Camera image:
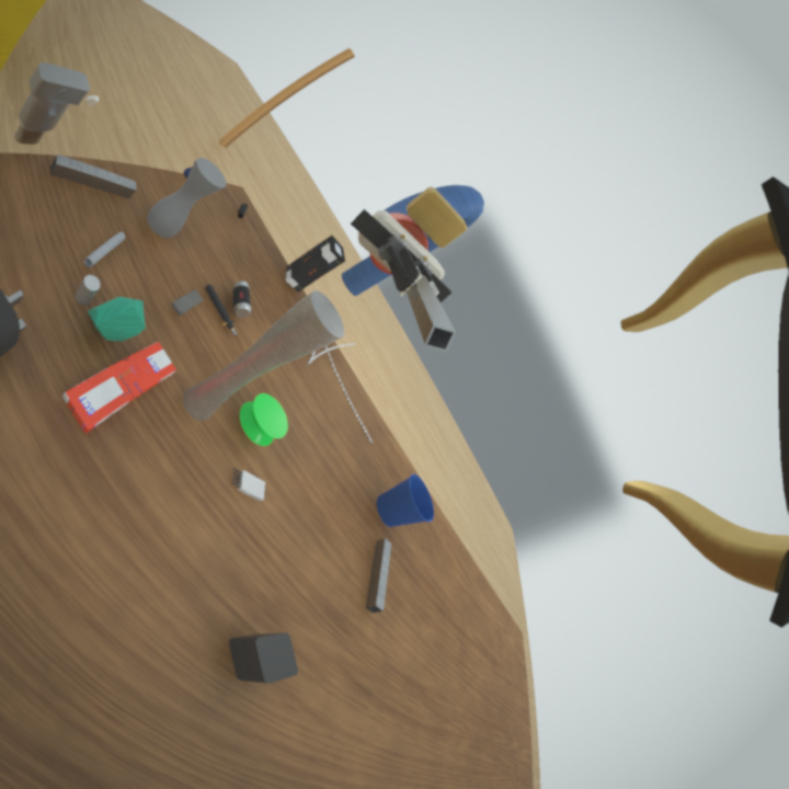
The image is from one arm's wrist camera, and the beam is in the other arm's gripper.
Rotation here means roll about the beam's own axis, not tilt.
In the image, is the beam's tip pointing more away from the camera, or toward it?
toward
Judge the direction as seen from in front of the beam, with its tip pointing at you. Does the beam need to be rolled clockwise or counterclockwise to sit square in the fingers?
clockwise
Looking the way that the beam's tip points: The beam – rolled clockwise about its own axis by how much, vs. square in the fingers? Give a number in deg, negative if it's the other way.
26
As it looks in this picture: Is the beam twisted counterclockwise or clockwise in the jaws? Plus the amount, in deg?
26° counterclockwise
